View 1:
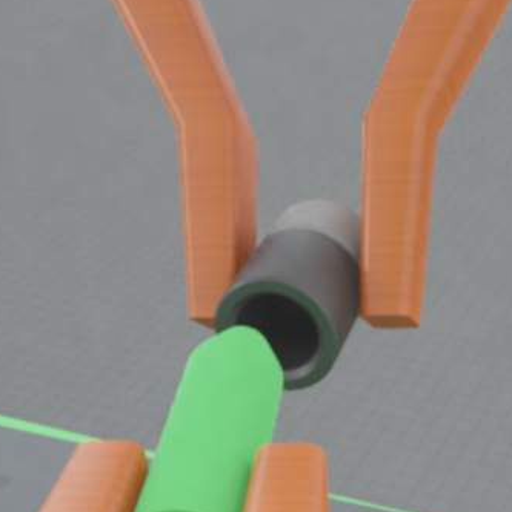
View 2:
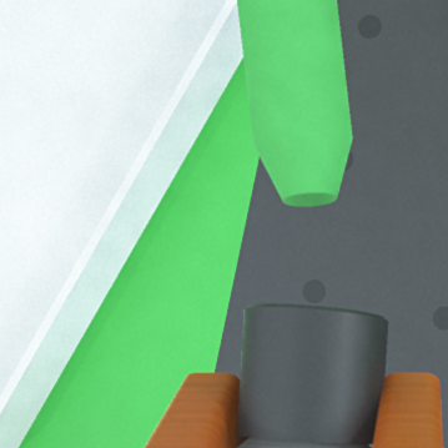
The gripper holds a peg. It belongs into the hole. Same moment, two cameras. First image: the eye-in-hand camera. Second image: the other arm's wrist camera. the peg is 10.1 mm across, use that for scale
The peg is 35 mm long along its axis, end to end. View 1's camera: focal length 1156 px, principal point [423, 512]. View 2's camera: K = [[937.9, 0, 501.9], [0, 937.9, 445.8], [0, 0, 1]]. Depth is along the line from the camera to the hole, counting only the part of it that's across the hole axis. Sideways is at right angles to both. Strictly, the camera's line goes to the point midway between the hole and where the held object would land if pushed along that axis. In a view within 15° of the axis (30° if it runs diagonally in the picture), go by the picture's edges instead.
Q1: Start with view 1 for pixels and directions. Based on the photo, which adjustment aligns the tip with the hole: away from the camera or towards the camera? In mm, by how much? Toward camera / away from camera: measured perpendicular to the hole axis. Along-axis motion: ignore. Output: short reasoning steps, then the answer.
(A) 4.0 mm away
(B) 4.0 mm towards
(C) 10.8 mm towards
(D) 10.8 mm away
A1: View 1: tip at [243, 349], hole at [275, 336]
View 2: tip at [310, 199], hole at [317, 312]
Let g be the gap along the axis, d the offset away from view 1's camera, and s the offset to the right in view 1
s ≈ -2.3 mm
In view 1 it looks 3.0 mm out along the axis: 0.57 g + 0.82 d + 0.01 s = 3.0
In view 2 it looks 11.5 mm out along the axis: 1.0 g - 0.06 d - 0.07 s = 11.5
Solving: g = 11.1 mm, d = -4.0 mm
Answer: A
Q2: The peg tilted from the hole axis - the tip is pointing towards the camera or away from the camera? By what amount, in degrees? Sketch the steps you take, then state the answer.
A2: If it were straight, the peg would be seen about 36° from end-on
It's seen about 31° from end-on
Its back end leans 36 - 31 = 5° towards the camera, so its tip points away from the camera
Answer: away, 5°
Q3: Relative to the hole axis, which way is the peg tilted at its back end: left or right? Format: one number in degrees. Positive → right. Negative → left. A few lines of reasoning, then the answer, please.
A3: Tip at [243, 349]
20 mm back along its center line: [213, 453]
If it were straight, that would be at [176, 452]
The difference has a component of 31.5 px right
At about 10.71 px/mm, that's 31.5 / 10.71 = 2.9 mm
Its back end leans asin(2.9 / 20) = 8° that way, so its tip points left
Answer: 8
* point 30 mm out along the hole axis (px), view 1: [185, 484]
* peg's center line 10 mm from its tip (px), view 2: [299, 102]
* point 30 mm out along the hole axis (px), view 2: [334, 33]
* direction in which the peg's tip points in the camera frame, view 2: [0.11, 0.99, 0.02]
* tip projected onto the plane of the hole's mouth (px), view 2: [303, 307]
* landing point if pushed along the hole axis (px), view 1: [273, 301]
